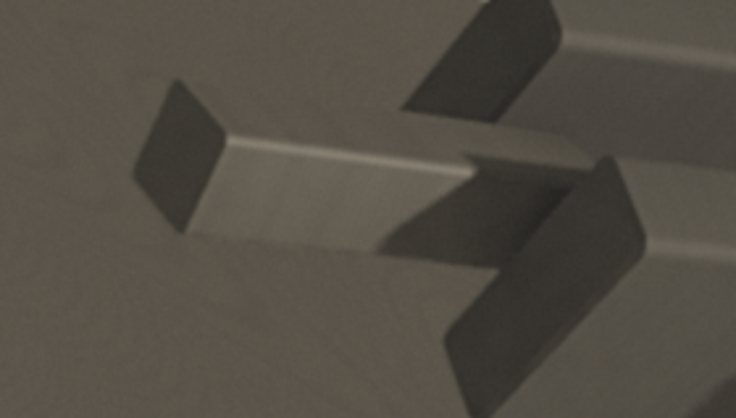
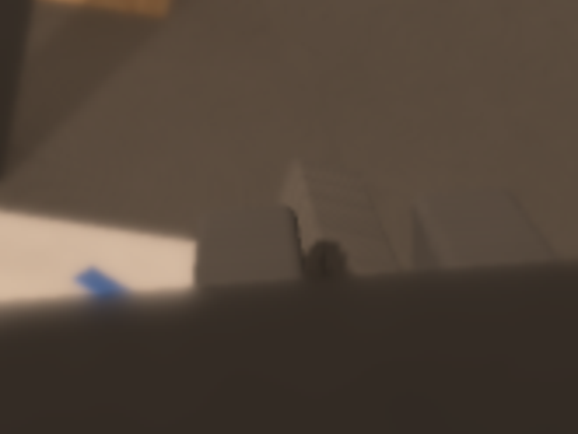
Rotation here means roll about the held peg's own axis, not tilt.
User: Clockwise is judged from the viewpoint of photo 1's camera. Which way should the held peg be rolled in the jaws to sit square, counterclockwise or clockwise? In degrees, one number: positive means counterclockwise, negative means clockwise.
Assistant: -19.9

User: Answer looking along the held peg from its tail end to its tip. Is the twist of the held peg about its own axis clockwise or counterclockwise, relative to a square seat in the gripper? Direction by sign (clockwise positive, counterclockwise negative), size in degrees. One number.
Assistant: 19.9

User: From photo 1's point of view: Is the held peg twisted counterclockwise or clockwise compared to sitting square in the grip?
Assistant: counterclockwise
